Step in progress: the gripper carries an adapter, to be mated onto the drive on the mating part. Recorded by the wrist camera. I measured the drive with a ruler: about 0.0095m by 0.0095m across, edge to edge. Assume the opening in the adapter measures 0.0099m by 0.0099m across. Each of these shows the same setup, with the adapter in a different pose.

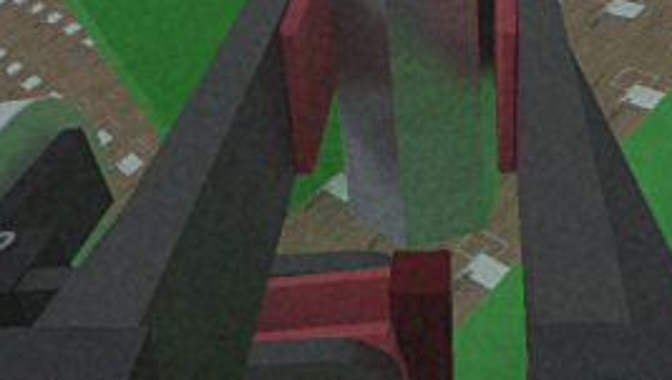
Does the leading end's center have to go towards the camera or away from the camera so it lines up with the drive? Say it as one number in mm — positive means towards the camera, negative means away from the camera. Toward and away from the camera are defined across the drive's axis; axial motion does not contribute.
-0.4
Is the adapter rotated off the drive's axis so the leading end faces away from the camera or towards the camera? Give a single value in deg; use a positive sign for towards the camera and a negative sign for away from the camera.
1
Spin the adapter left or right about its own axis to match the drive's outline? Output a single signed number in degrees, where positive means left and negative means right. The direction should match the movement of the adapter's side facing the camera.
-12

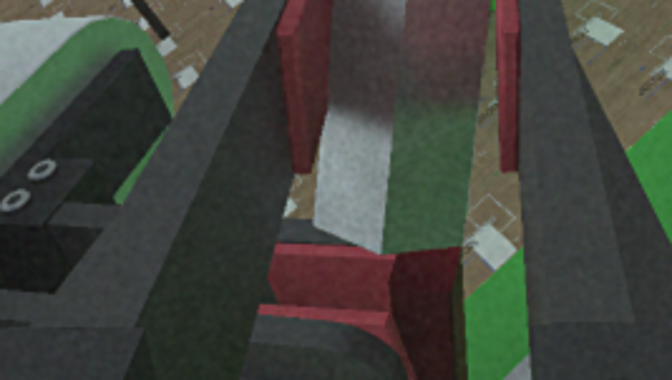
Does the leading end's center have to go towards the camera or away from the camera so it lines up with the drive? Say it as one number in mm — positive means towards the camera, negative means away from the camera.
-0.7
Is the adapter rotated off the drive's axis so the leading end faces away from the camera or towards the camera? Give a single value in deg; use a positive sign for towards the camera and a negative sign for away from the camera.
22
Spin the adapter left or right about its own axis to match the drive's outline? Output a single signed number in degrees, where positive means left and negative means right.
4

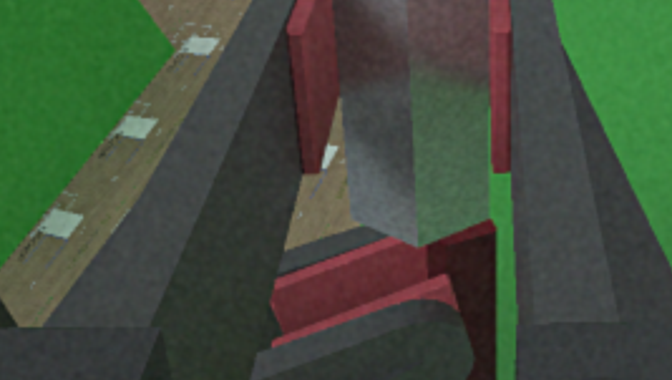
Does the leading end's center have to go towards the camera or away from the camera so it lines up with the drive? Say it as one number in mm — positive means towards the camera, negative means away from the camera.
-5.6
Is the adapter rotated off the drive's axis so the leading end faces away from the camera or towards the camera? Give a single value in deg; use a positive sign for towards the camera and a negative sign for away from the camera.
0
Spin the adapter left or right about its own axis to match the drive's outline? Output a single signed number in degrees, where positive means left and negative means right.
-22

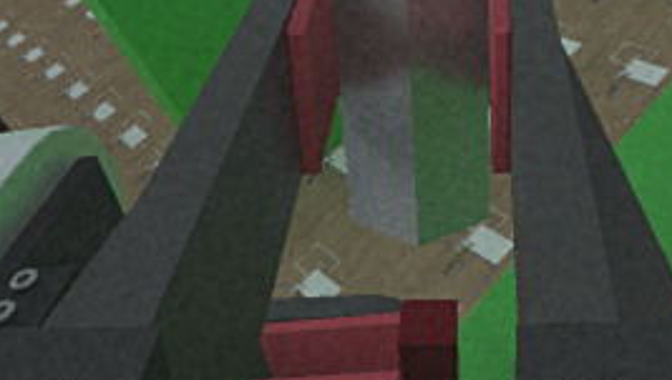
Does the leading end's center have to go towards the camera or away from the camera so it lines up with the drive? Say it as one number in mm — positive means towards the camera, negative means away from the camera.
0.0
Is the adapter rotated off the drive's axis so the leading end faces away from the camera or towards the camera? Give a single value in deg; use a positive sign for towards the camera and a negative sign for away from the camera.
0
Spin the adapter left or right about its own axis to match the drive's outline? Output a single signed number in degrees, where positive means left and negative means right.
0

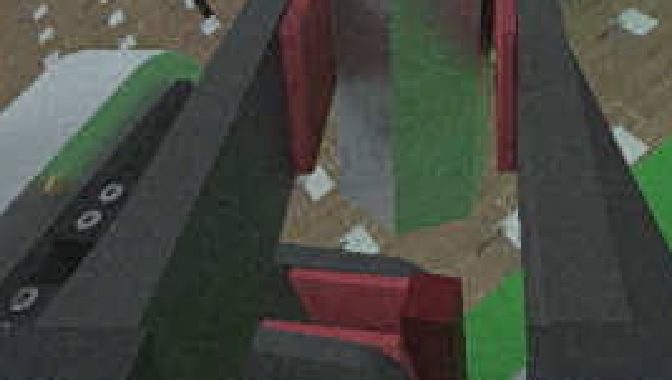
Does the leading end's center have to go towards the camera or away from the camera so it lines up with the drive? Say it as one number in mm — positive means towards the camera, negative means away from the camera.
-2.1
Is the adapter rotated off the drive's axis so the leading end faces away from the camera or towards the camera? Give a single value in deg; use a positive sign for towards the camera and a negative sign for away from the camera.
-1
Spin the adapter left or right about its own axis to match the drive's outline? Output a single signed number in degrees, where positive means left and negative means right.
0

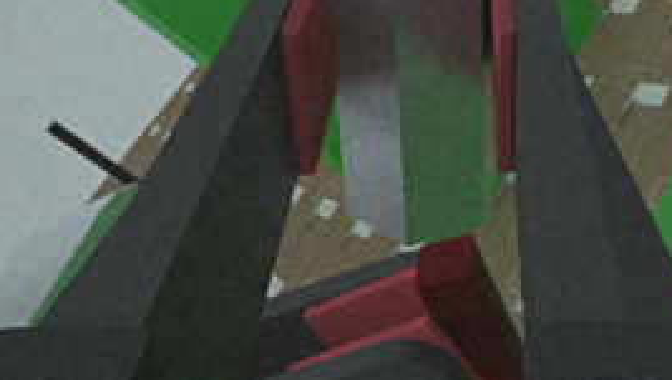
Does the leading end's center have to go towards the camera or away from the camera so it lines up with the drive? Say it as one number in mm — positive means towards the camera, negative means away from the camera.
-2.7
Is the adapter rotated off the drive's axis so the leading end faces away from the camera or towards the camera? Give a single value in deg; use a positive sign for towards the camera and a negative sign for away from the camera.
-7
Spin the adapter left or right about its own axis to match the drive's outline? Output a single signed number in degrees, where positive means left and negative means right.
-8

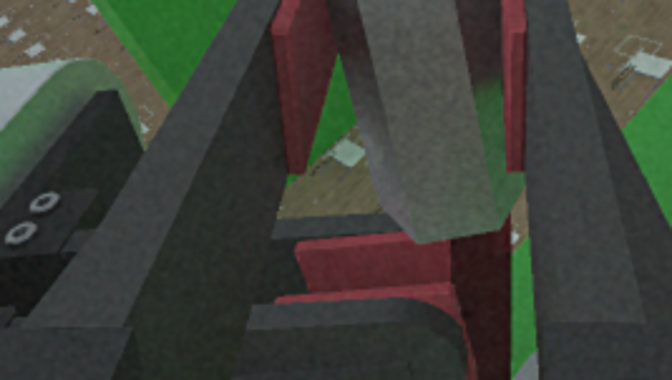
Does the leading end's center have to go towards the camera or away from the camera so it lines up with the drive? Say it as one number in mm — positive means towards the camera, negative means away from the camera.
0.9
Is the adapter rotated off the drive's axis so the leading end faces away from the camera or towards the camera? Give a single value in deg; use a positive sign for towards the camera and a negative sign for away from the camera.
1
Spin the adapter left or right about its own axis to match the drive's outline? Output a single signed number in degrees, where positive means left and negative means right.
-26
